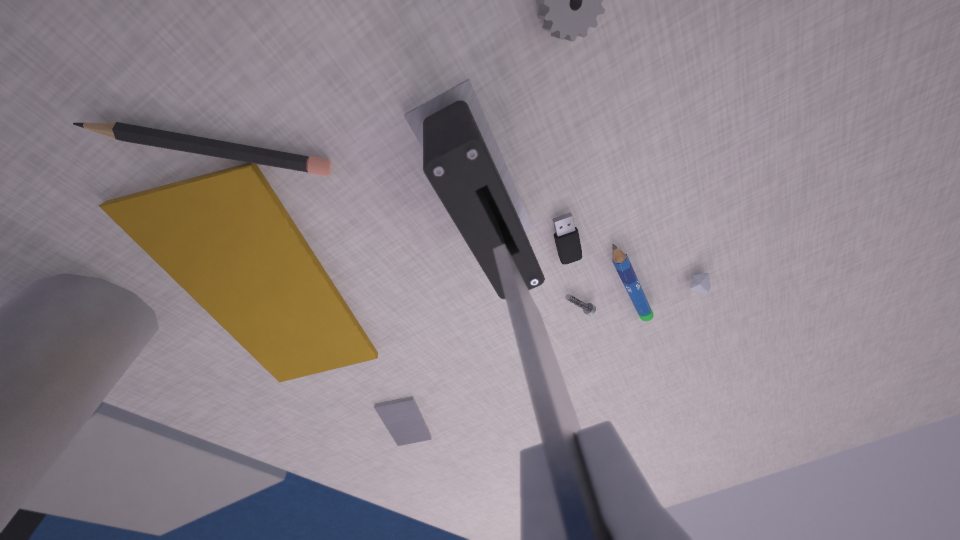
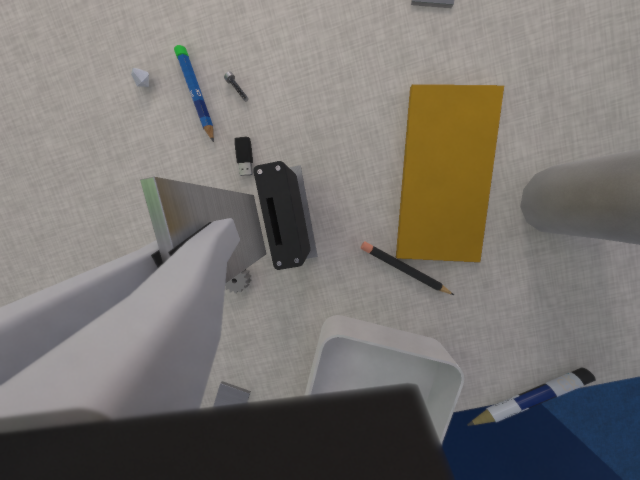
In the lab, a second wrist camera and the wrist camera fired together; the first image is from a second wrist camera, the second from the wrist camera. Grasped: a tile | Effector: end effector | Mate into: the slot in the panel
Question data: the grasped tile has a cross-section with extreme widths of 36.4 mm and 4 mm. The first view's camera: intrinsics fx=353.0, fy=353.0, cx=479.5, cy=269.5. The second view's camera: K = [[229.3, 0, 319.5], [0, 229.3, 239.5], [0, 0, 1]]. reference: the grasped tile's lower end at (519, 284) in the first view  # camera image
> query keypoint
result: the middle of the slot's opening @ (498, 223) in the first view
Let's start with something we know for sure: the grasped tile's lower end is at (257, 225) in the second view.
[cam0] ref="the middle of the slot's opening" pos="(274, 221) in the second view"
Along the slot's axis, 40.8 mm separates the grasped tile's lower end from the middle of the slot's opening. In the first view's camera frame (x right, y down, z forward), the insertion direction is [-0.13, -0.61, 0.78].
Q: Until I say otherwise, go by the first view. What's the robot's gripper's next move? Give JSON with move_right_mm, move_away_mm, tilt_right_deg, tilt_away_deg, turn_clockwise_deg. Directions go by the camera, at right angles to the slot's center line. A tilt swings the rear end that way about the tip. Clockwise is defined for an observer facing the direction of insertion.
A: {"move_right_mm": 0.0, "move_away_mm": 0.0, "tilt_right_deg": 1, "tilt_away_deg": 0, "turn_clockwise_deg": 0}
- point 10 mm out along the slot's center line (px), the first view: (503, 236)
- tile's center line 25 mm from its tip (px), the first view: (536, 340)
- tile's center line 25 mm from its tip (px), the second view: (241, 229)
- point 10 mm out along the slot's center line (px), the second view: (270, 222)
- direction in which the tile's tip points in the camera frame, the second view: [0.04, -0.13, 0.99]
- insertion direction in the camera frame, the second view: [0.05, -0.13, 0.99]
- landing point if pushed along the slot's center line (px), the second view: (274, 221)
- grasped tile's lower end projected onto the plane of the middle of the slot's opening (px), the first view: (498, 223)
